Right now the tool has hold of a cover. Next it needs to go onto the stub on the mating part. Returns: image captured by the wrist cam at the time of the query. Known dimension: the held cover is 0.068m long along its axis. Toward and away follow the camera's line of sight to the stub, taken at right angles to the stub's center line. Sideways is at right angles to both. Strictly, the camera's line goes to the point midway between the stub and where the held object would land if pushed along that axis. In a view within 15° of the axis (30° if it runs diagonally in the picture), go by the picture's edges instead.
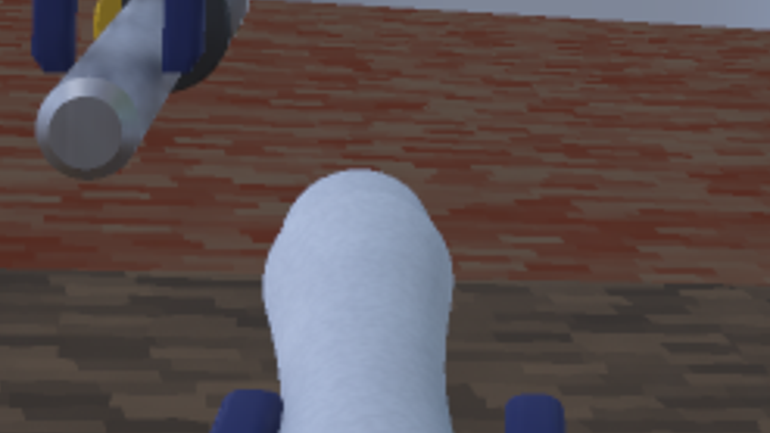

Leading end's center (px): x=356, y=244
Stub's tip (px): x=85, y=132
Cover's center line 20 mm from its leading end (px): x=360, y=322
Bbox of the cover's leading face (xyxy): [280, 169, 432, 319]
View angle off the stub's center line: 18 deg
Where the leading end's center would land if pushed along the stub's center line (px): x=361, y=209
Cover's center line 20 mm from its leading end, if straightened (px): x=347, y=319
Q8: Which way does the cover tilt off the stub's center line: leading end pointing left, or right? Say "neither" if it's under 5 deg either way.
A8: neither
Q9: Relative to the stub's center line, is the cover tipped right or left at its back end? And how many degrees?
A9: 3 deg right
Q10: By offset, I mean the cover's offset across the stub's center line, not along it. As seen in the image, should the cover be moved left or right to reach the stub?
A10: Left
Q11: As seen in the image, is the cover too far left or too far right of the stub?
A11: Too far right
